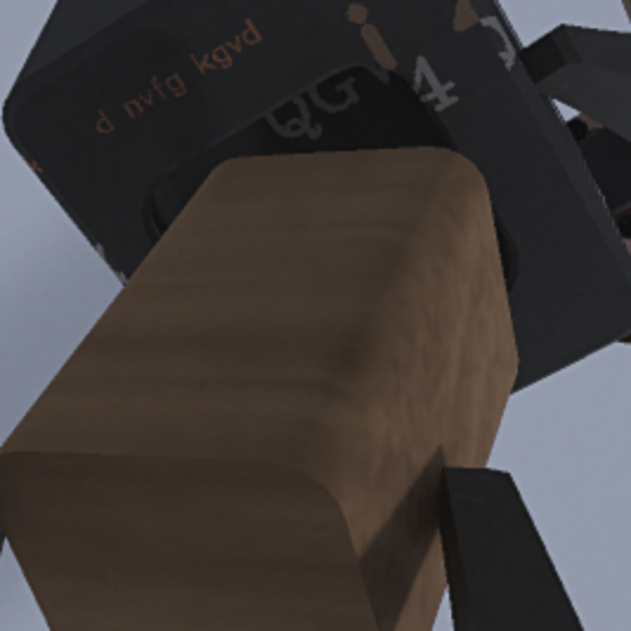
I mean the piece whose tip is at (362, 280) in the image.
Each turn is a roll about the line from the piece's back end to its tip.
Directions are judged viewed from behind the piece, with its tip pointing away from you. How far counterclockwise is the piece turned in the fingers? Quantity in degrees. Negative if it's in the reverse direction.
18
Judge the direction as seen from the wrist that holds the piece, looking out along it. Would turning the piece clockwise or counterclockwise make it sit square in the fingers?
clockwise
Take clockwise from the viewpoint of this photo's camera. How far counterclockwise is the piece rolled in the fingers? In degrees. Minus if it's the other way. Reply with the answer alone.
18
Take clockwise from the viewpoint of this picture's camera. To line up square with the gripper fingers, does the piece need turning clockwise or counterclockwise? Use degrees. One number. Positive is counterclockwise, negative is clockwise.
-18
